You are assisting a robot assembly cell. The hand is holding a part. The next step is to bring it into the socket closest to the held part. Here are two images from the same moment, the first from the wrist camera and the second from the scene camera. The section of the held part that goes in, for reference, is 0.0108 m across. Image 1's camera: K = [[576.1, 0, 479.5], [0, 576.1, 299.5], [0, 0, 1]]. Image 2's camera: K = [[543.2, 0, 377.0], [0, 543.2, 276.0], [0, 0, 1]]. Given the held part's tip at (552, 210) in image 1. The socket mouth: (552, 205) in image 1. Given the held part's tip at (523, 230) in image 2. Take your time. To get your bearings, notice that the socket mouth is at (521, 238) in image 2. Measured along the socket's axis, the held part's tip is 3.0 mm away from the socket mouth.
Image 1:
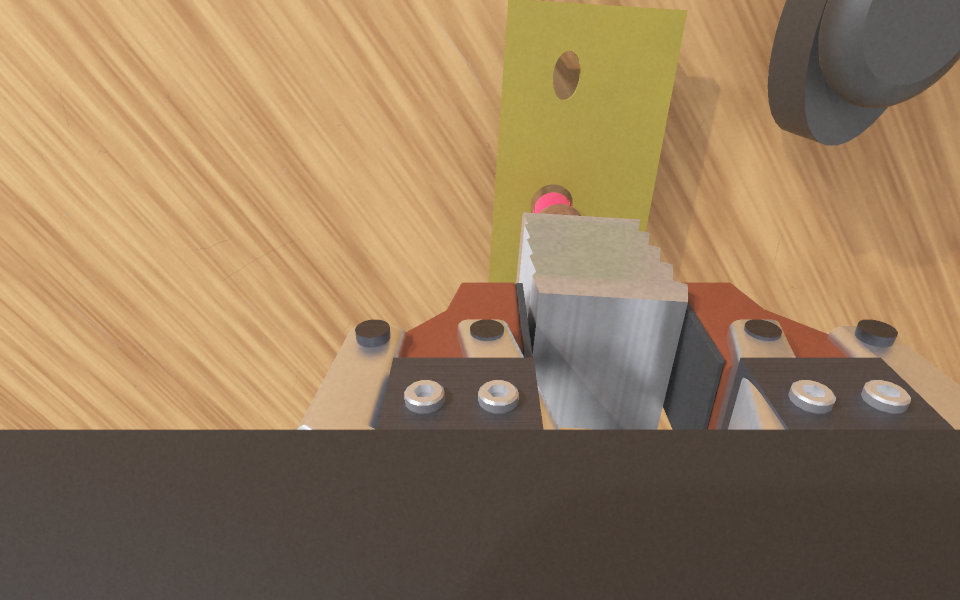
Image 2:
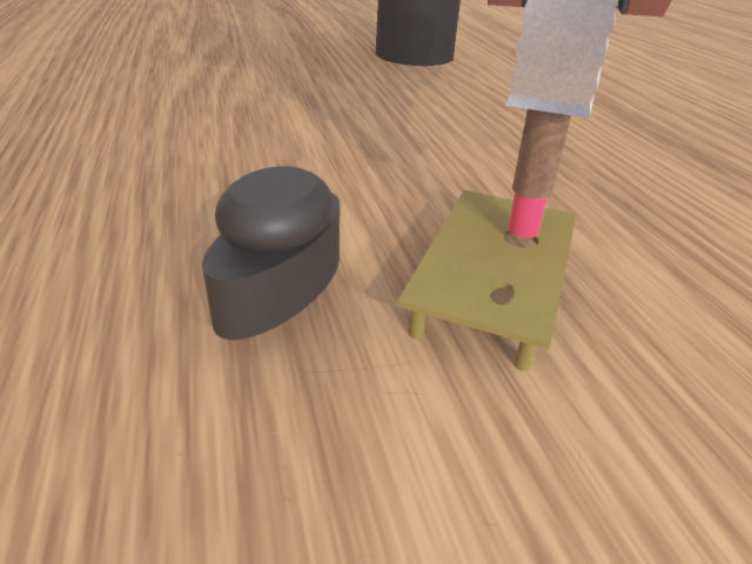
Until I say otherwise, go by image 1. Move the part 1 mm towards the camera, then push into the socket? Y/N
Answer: Yes. It's already straight, so go ahead.

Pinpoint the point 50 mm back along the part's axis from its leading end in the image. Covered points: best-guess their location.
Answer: (575, 283)

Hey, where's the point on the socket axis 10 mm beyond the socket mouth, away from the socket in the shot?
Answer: (554, 215)

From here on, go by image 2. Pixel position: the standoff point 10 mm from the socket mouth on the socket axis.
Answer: (527, 214)

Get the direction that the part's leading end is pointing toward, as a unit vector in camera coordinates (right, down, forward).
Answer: [-0.04, 0.82, 0.57]

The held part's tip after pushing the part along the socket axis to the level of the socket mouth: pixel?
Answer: (521, 237)

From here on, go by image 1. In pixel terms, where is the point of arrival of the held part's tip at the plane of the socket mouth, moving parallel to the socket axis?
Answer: (551, 207)
